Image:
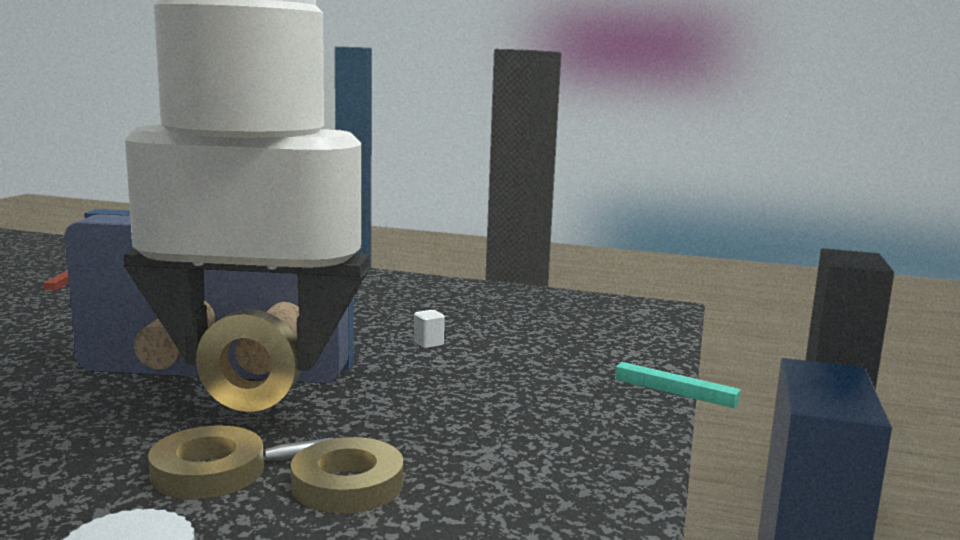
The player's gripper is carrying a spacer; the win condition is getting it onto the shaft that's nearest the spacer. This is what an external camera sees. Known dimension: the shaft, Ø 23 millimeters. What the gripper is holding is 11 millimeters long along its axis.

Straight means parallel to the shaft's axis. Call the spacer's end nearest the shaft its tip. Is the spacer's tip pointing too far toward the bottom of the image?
Yes
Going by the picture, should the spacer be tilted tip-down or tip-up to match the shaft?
tip-up
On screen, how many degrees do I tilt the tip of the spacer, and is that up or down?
3°, up
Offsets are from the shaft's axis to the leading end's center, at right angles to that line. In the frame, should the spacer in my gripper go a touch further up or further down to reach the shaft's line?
down
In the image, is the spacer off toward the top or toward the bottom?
Top
